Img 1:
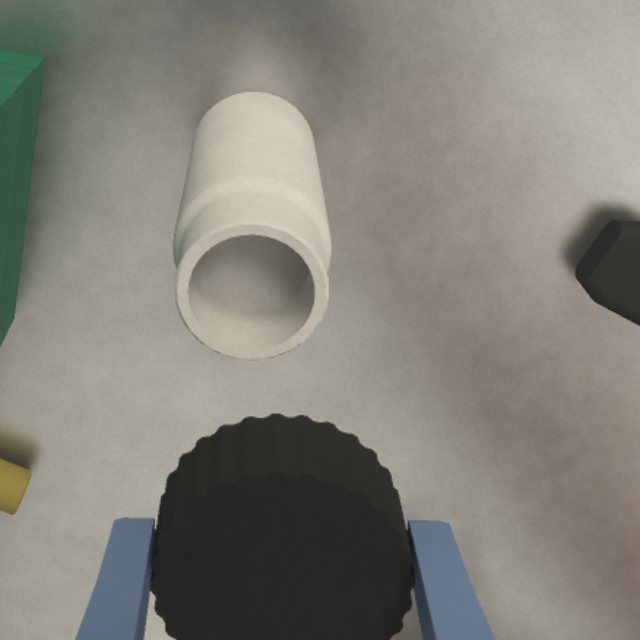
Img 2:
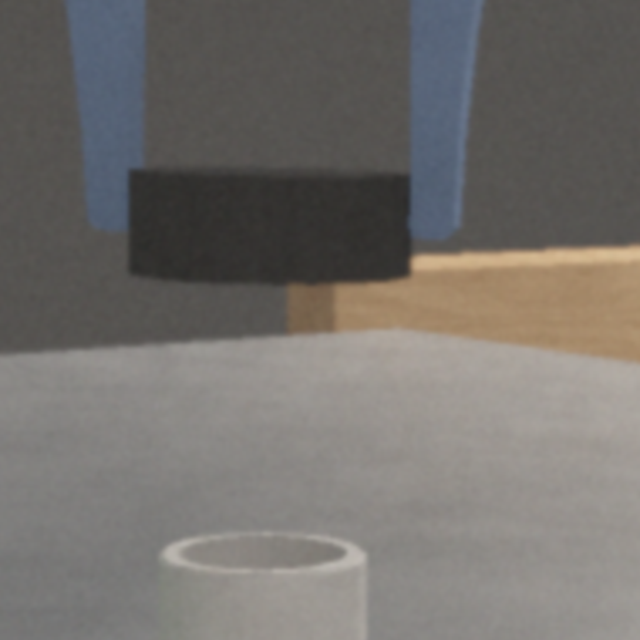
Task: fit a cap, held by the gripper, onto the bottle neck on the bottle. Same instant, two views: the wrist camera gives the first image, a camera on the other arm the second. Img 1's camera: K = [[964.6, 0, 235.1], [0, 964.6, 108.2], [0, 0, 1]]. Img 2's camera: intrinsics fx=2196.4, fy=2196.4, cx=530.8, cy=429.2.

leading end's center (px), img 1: [279, 518]
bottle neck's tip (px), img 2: [262, 552]
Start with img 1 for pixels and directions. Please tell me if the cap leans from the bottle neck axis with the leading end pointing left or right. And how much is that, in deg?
0 degrees
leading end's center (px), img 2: [271, 274]
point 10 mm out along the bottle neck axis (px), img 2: [263, 474]
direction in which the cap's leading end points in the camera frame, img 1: [0.02, -0.28, 0.96]
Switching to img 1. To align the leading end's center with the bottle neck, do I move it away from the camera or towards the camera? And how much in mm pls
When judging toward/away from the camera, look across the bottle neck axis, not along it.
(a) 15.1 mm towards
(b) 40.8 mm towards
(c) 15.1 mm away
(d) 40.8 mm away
a
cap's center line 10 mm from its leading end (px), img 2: [271, 188]
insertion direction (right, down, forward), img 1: [0.02, -0.29, 0.96]
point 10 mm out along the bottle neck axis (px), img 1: [251, 322]
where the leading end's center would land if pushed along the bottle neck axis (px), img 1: [275, 372]
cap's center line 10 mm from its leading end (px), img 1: [281, 573]
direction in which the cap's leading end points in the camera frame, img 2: [-0.02, 0.99, 0.14]
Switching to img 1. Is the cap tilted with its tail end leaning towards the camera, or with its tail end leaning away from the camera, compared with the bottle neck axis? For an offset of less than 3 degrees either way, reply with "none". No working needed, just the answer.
none
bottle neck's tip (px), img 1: [251, 293]
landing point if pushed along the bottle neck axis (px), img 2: [270, 578]
